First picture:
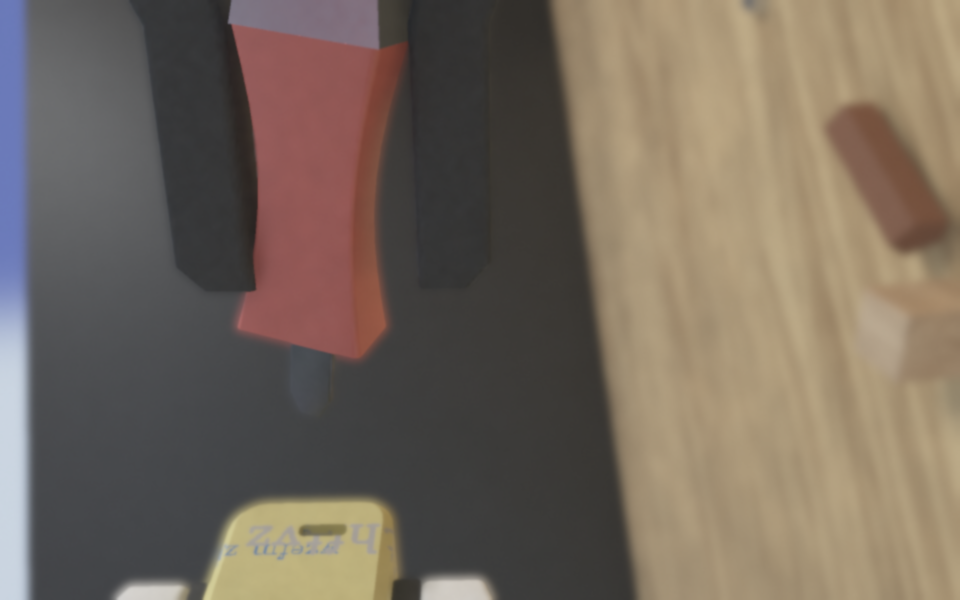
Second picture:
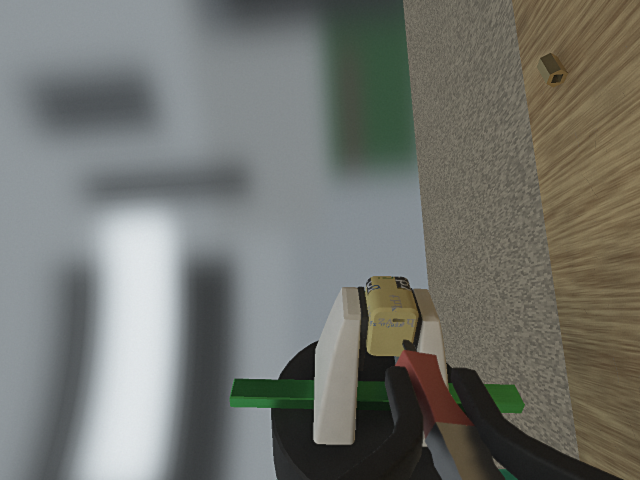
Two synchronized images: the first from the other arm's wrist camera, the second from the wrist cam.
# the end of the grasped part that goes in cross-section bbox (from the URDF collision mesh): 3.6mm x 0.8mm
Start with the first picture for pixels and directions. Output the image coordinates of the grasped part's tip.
[310, 414]
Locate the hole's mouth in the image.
[322, 530]
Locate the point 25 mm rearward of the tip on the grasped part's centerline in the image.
[320, 106]
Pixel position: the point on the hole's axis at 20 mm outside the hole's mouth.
[291, 335]
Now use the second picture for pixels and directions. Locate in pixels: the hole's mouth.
[399, 320]
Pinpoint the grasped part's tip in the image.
[405, 340]
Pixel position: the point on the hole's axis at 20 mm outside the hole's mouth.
[411, 372]
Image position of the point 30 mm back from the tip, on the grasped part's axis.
[450, 434]
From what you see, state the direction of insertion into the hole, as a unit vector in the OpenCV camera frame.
[0.01, -0.52, 0.85]
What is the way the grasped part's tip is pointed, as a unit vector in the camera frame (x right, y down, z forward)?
[-0.13, -0.45, 0.88]
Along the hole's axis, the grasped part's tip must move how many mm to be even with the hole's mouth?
10.7 mm
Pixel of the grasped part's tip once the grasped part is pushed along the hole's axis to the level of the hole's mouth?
[399, 314]
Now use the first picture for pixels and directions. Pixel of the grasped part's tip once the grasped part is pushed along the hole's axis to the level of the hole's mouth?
[325, 508]
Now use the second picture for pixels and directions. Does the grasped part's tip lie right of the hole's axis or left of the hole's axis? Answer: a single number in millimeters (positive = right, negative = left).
+0.6
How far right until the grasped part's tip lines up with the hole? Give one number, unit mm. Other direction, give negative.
-0.6
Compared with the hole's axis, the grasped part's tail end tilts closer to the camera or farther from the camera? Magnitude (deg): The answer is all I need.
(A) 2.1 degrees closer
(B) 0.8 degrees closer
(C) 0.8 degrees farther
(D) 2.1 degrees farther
A
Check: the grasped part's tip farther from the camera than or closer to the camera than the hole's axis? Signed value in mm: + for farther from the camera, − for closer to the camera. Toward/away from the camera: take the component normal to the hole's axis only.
-2.4
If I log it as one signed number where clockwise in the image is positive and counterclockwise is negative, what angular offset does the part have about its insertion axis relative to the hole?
15.9°
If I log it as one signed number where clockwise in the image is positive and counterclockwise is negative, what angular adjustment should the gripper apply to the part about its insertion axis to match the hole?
-15.9°
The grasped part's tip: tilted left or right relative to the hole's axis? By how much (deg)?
left, 8.7 degrees
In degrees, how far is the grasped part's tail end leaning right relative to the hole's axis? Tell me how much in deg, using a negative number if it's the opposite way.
+8.7
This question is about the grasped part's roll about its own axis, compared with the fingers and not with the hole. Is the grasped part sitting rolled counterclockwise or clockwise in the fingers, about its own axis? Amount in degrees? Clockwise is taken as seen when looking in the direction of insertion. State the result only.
clockwise, 15.6 degrees
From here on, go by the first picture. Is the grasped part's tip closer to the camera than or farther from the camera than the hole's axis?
farther
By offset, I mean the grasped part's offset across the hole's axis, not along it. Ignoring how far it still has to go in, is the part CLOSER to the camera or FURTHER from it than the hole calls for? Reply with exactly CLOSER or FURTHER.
FURTHER
